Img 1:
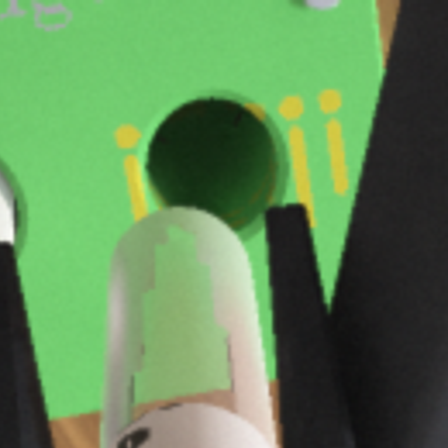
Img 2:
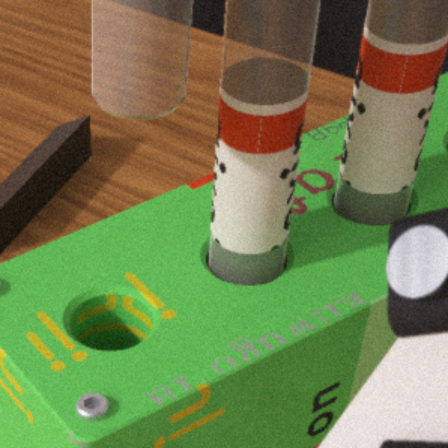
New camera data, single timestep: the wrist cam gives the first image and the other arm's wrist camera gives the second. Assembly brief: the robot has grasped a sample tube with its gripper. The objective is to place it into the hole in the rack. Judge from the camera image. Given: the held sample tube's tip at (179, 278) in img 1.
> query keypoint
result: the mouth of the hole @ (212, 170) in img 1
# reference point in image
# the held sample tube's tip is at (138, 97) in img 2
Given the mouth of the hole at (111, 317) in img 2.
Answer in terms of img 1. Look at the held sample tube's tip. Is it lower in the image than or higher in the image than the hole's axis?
Lower
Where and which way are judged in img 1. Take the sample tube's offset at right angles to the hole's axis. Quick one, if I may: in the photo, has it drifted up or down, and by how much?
Down, 0.8 mm
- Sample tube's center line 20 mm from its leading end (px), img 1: (183, 345)
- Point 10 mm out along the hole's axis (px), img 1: (218, 193)
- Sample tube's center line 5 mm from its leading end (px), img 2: (140, 63)
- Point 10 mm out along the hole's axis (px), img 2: (109, 270)
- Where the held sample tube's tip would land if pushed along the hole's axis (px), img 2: (138, 304)
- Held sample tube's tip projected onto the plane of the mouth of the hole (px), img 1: (161, 179)
